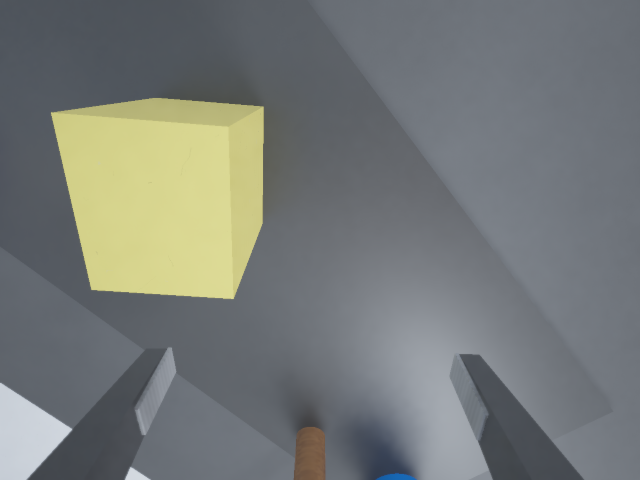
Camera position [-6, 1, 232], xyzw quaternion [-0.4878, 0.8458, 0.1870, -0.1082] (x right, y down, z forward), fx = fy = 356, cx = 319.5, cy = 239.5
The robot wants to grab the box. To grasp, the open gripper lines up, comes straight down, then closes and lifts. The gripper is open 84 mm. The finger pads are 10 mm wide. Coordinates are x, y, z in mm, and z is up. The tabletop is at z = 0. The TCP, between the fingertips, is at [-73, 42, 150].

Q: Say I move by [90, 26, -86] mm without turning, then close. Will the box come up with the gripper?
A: Yes.
